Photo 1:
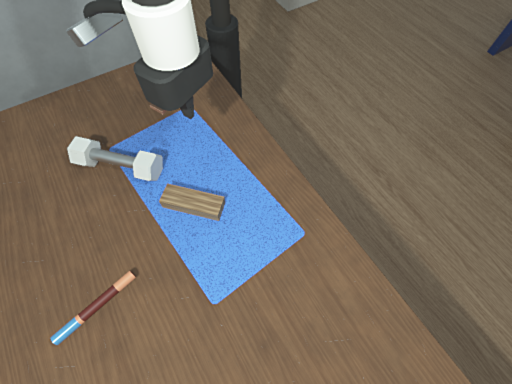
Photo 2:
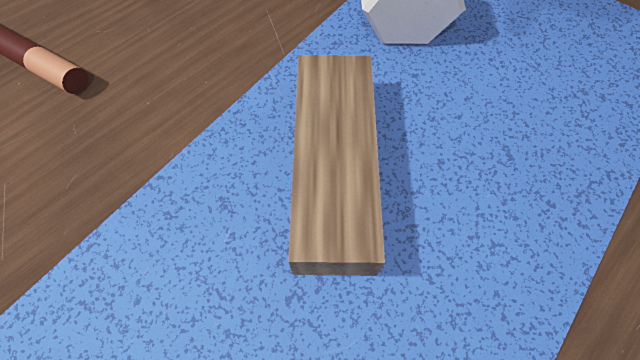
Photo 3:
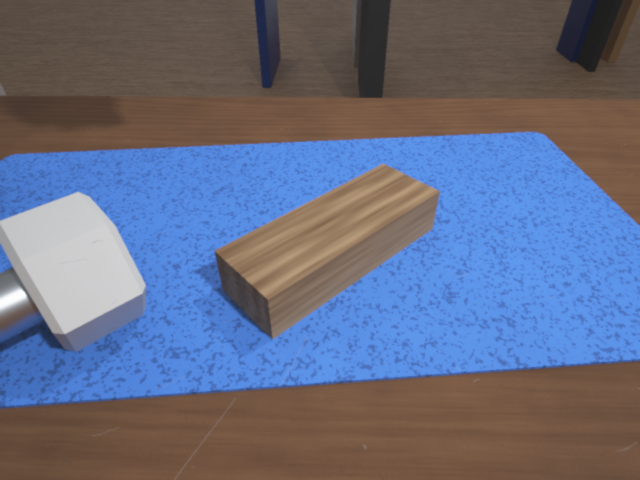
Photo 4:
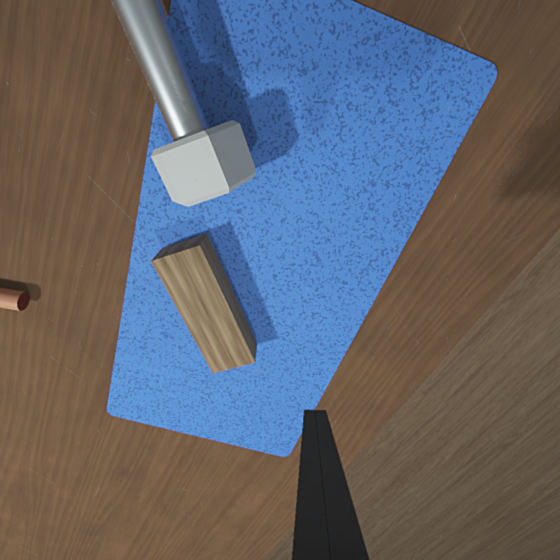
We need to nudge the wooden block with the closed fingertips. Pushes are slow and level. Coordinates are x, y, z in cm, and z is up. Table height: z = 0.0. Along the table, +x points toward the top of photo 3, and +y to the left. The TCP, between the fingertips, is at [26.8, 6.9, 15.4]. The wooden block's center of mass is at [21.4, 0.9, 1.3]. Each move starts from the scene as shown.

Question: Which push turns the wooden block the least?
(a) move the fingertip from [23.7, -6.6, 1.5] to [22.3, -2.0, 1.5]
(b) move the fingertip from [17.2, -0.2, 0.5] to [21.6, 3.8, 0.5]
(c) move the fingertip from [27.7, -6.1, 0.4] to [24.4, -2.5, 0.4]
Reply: (c)

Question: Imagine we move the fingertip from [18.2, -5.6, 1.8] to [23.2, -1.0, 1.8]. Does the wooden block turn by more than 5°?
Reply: Yes.

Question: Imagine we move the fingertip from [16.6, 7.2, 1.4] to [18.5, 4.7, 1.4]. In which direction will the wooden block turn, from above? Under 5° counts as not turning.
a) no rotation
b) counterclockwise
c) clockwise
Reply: a

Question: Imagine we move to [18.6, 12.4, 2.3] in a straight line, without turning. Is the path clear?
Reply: No.

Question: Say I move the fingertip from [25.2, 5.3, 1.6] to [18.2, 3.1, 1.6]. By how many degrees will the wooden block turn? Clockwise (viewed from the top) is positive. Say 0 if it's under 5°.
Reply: -31

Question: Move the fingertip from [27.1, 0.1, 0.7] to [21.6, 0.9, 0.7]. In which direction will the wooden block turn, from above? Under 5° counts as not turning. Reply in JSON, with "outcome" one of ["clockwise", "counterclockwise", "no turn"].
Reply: {"outcome": "clockwise"}

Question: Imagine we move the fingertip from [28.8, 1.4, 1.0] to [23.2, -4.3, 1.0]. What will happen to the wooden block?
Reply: It slides, and turns clockwise by about 35° (seen from above).

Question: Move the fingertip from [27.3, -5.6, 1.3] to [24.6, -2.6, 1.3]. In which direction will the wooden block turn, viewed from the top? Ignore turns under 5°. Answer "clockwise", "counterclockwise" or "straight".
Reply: straight
